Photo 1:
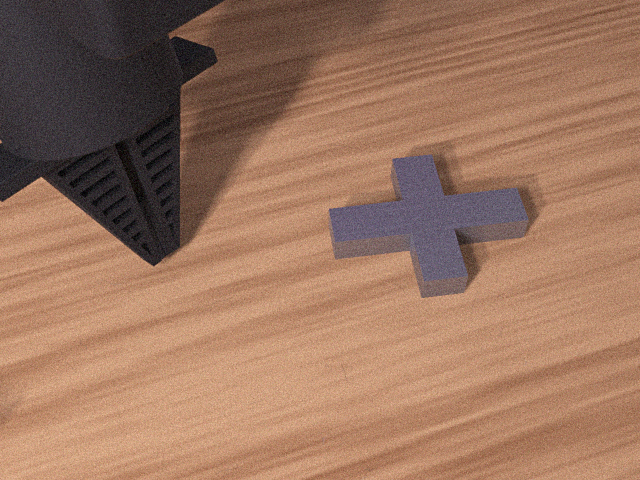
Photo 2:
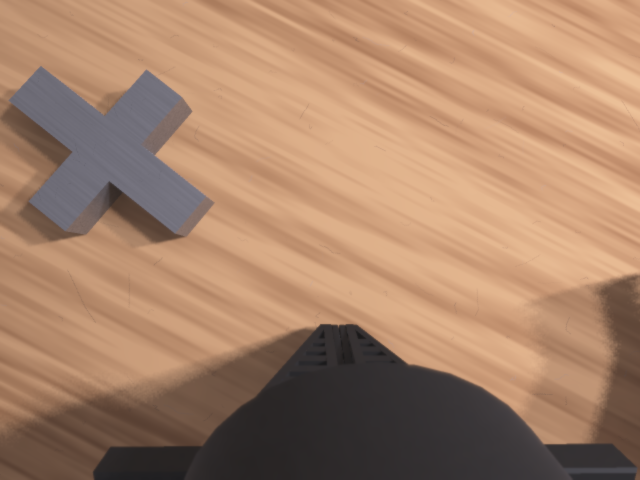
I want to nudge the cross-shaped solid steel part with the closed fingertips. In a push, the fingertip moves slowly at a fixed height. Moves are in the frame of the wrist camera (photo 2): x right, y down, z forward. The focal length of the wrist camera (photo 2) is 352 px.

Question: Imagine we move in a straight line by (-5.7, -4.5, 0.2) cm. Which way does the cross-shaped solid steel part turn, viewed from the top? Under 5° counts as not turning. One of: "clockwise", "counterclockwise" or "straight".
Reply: straight
